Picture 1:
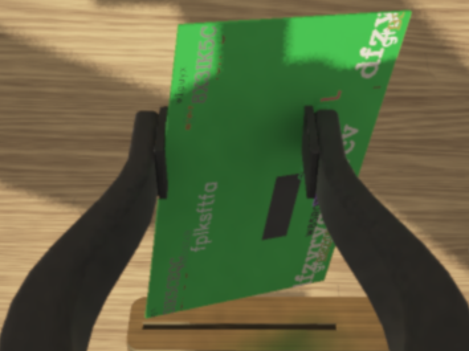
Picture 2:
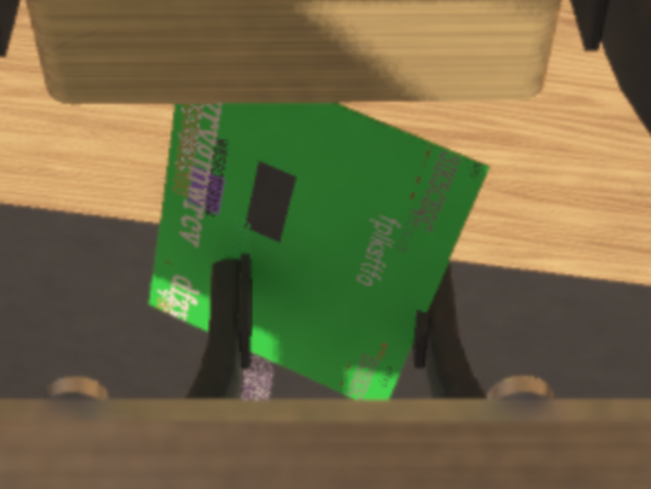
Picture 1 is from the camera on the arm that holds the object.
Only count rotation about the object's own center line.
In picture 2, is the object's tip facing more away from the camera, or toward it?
Toward
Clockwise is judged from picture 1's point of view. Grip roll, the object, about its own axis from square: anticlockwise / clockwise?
Anticlockwise
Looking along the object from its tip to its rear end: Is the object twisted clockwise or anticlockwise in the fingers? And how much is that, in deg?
Clockwise, 23°
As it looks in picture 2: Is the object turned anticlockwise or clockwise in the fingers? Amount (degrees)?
Clockwise, 23°
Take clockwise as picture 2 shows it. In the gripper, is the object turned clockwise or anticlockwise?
Clockwise
